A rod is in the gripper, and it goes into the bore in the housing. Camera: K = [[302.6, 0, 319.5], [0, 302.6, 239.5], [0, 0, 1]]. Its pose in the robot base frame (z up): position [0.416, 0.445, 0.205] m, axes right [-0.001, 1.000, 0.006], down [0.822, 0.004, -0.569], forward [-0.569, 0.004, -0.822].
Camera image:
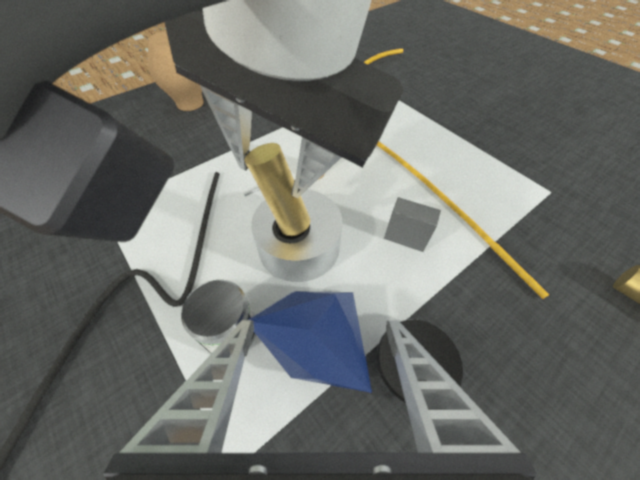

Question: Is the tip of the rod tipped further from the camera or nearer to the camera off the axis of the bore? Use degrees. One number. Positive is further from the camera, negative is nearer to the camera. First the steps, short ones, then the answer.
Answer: If it were straight, the rod would be seen about 38° from end-on
It's seen about 50° from end-on
Its tail end leans 50 - 38 = 12° further from the camera, so its tip points nearer to the camera
=> -12
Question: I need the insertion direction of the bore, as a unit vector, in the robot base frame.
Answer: [0.00, 0.00, -1.00]
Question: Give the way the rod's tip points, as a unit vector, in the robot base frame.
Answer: [0.15, 0.28, -0.95]
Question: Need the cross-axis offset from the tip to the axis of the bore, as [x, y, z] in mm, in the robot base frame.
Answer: [-1.1, -4.2, 0.0]
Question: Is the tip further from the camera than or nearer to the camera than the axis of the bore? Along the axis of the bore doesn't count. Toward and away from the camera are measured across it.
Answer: Nearer
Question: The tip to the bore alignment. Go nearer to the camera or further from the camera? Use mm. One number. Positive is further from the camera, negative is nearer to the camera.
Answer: 1.7
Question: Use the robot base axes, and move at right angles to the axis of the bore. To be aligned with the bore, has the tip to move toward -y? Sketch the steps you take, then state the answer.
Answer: Move to the right ≈ -4.0 mm, along [-0.14, 0.99, 0.00]
Move further from the camera ≈ 1.7 mm, along [-0.99, -0.14, 0.00]
y: -4.0 × 0.99 + 1.7 × -0.14 = -4.2 mm
=> Yes
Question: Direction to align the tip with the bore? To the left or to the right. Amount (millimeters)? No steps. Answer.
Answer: Left, 4.0 mm
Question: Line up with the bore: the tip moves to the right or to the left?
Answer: Left
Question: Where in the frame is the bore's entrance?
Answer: (291, 226)
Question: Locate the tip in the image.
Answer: (295, 223)
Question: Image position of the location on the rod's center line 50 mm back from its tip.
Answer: (273, 176)
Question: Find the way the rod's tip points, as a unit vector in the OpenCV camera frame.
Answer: [0.27, 0.66, 0.70]
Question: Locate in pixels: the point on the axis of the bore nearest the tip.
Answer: (290, 222)
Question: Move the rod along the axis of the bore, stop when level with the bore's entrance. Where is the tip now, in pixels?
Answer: (296, 227)
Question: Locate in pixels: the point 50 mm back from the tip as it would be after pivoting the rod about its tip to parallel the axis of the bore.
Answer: (291, 181)
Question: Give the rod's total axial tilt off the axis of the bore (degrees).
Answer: 18 degrees
